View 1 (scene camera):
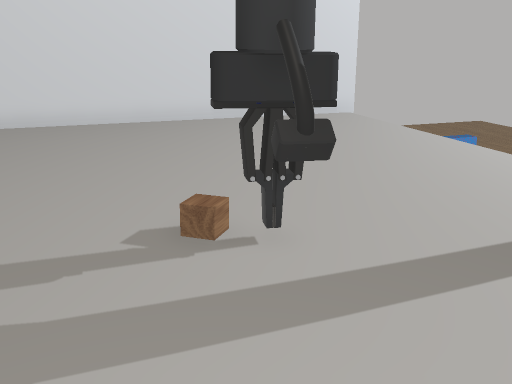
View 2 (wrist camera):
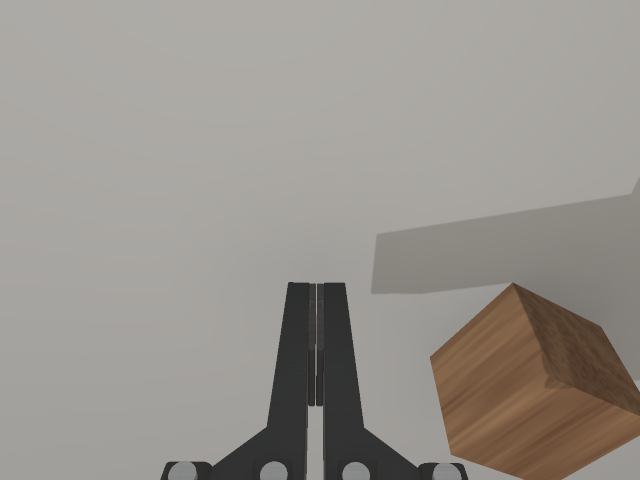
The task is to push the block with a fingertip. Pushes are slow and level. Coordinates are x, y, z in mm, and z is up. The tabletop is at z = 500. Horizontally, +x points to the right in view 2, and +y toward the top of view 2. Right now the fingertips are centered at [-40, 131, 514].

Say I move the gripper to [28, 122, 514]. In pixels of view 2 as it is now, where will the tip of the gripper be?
[564, 337]

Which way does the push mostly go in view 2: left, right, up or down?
right

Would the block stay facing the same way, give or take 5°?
No

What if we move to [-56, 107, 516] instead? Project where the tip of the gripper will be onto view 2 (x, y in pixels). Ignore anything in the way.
[261, 375]

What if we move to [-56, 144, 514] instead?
[251, 275]

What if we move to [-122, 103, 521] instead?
[29, 398]
